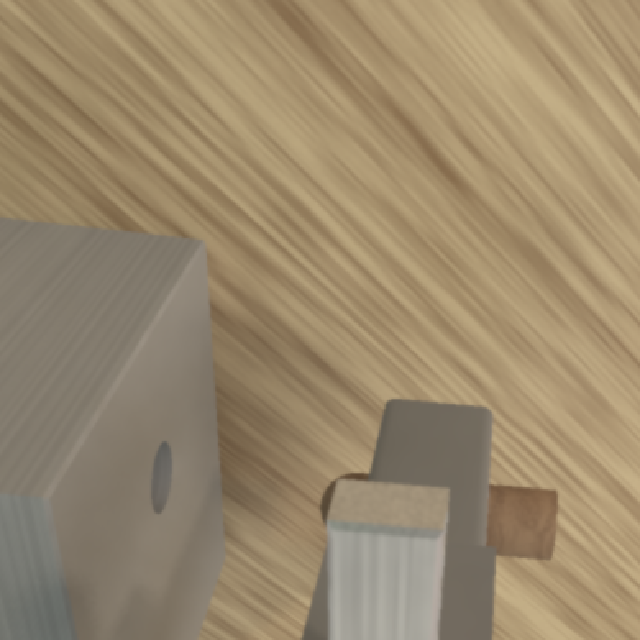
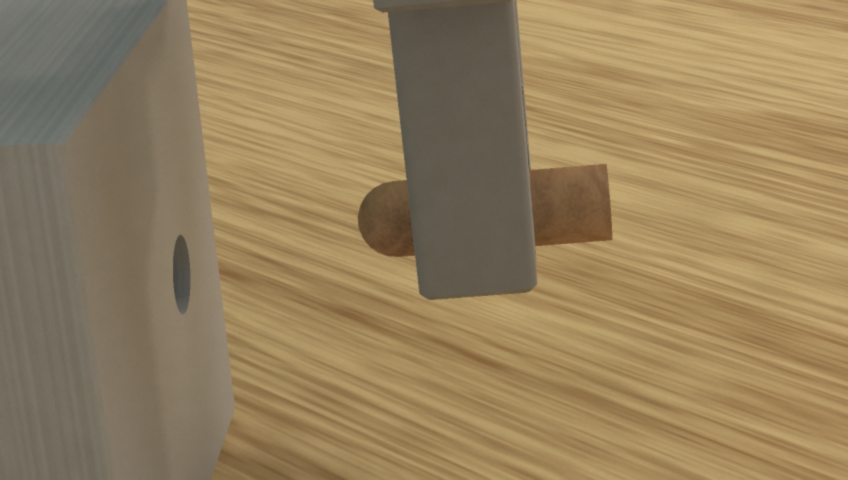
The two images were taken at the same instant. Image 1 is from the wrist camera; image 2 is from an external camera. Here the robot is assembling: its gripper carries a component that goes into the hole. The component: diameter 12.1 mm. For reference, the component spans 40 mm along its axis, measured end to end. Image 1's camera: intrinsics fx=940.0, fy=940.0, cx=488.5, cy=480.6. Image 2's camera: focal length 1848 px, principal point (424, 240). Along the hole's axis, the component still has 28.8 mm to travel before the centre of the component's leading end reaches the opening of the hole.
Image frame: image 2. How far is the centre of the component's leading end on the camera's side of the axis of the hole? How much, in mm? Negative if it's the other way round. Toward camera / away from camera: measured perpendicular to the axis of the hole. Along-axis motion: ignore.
0.2
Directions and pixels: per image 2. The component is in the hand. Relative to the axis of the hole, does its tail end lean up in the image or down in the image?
up
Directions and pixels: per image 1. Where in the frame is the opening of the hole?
(161, 477)
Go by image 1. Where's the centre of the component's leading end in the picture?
(321, 504)
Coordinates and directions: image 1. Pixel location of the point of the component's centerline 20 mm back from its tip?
(438, 515)
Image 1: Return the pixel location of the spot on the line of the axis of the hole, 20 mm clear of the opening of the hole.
(276, 488)
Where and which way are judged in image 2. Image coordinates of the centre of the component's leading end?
(358, 222)
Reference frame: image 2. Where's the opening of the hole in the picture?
(181, 274)
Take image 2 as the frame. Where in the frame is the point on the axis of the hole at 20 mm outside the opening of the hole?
(305, 270)
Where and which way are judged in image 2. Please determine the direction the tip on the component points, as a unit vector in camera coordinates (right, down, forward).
[-0.99, 0.08, 0.07]
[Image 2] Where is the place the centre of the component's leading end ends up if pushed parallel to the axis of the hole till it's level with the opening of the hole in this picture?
(180, 228)
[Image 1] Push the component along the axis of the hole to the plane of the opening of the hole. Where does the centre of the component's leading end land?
(149, 488)
